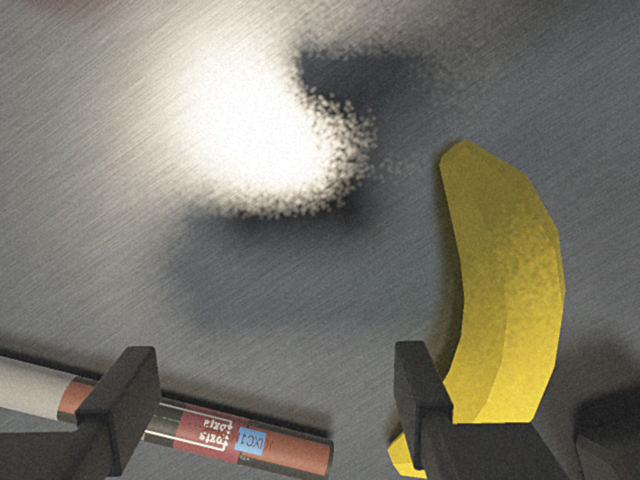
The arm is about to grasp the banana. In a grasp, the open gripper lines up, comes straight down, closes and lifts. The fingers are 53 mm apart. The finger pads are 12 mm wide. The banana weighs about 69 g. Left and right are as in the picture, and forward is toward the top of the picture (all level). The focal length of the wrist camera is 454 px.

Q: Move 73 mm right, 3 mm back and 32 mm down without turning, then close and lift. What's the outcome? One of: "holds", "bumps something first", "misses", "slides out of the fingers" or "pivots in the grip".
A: misses
